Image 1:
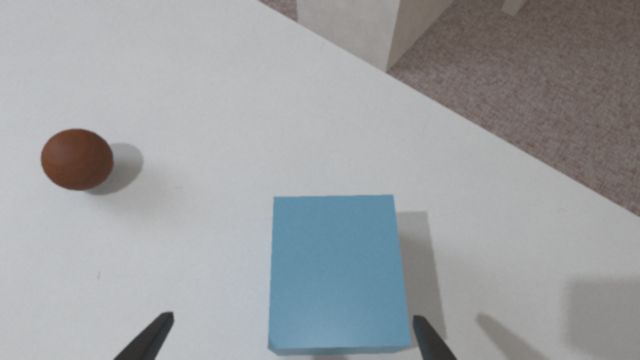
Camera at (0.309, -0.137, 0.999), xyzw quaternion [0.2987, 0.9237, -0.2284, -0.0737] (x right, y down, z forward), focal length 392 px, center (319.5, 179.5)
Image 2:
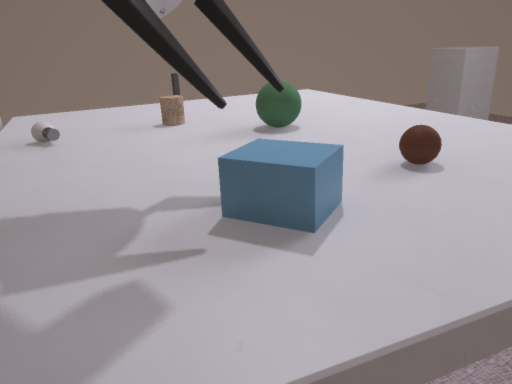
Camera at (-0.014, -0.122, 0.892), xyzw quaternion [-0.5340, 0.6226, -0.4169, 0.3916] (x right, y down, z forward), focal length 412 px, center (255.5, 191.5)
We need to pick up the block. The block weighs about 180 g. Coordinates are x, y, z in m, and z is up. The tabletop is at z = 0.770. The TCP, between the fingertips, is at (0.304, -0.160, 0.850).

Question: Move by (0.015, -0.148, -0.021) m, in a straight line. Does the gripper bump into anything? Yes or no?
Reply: No

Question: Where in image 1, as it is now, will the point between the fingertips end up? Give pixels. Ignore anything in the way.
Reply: (119, 109)

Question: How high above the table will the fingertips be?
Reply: 0.059 m

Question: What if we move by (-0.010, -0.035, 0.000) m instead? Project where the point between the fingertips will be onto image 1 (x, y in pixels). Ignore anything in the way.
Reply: (265, 228)

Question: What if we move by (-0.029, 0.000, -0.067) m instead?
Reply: (346, 304)

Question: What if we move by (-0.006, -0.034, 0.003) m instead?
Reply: (257, 233)

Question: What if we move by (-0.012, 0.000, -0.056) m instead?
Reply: (320, 321)

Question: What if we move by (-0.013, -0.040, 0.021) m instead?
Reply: (256, 193)

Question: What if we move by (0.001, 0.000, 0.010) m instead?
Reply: (288, 315)
